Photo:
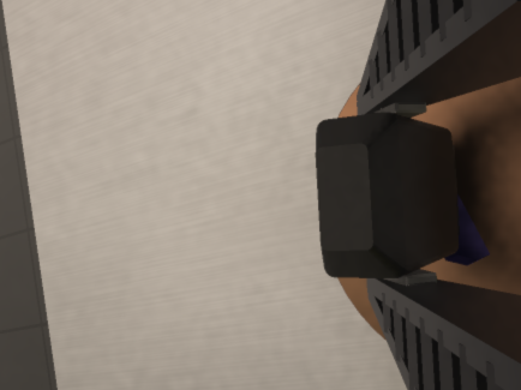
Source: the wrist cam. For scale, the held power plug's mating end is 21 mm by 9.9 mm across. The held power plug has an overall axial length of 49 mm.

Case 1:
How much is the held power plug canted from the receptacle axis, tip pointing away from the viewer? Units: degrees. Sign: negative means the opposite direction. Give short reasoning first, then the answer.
If it were straight, the held power plug would be seen about 17° from end-on
It's seen about 17° from end-on
Its back end leans 17 - 17 = 0°
So: 0
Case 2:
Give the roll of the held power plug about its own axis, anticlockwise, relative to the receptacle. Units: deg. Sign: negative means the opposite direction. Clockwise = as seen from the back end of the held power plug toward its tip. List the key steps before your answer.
Across its tip, its midline runs from (434, 146) to (439, 235)
Matched to the receptacle, that would run from (416, 152) to (458, 230)
So it's rolled about 25° clockwise
So: -25
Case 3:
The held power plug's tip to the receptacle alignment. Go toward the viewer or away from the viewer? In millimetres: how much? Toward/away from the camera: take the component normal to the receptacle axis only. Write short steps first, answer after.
Tip at (437, 190), receptacle at (449, 223)
Gap along the axis ≈ 1.5 mm
Pushed straight in, it lands at (439, 190)
Its miss has a component of 5.1 px away from the viewer
Scale that way ≈ 4.06 px/mm
Offset = 5.1 / 4.06 = 1.3 mm
So: 1.3 mm toward
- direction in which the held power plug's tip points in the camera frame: [0.44, 0.00, 0.90]
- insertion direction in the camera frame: [0.44, 0.00, 0.90]
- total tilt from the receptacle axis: 0°
